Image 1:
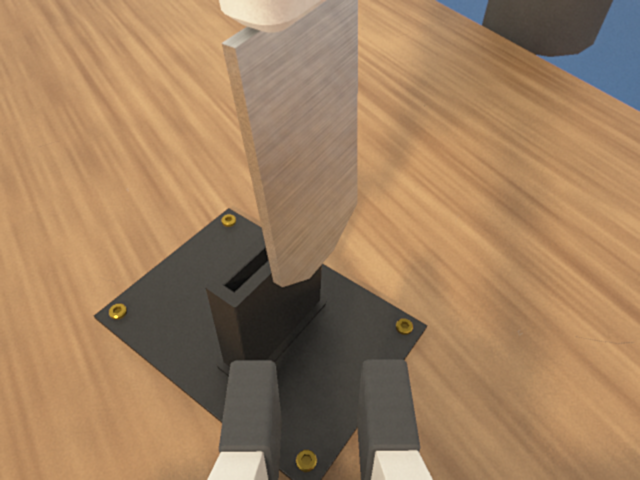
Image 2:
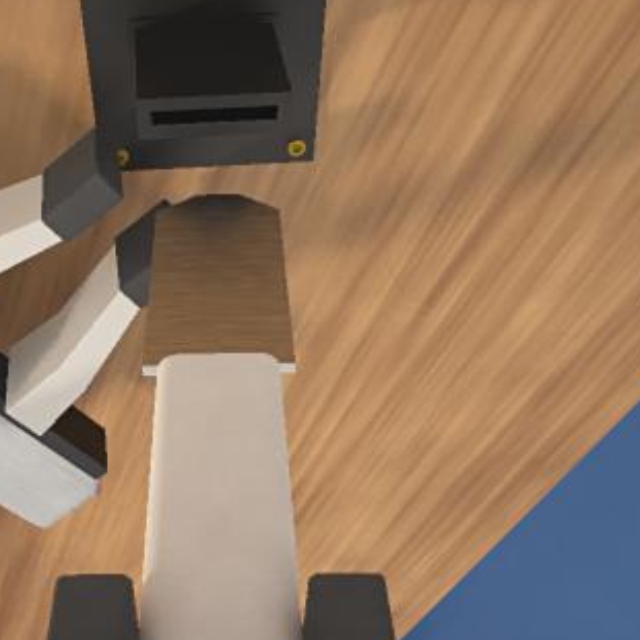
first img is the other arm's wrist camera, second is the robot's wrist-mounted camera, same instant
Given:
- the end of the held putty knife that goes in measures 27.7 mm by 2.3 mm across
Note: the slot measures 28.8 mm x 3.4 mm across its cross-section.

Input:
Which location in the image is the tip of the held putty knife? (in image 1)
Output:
(319, 262)
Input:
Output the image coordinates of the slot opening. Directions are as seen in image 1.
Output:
(268, 251)
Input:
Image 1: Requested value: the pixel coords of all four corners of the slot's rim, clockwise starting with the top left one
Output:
(223, 284), (298, 216), (308, 222), (234, 291)
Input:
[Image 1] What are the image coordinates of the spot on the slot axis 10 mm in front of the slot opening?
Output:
(266, 224)
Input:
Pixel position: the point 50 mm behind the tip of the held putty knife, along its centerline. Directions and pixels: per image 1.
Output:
(302, 63)
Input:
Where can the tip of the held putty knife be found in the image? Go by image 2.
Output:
(217, 196)
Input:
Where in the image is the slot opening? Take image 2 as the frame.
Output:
(215, 116)
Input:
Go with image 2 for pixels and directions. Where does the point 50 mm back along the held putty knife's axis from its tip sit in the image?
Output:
(218, 335)
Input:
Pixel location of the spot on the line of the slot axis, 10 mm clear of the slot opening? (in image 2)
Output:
(218, 139)
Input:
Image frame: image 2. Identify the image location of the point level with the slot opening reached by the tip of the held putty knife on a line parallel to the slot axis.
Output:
(215, 177)
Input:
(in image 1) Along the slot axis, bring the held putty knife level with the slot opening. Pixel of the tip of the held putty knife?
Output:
(319, 283)
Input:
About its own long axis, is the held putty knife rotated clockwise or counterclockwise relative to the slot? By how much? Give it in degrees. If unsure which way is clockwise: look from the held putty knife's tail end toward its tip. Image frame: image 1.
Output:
counterclockwise, 1°
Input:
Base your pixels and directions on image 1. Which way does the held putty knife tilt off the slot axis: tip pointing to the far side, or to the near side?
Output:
far side
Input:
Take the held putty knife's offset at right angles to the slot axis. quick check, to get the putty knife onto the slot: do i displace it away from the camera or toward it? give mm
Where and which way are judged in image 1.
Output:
away from the camera, 10.4 mm
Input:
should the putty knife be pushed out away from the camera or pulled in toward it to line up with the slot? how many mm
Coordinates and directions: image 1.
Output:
pushed out away from the camera, 10.4 mm
